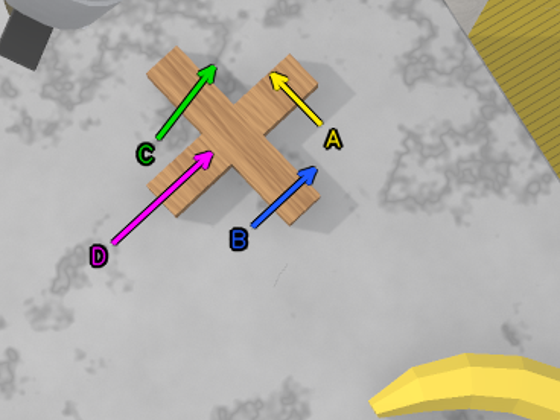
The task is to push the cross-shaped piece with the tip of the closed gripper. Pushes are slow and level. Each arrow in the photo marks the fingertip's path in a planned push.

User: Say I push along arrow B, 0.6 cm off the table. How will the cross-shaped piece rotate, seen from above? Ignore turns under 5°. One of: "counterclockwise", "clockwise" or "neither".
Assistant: counterclockwise
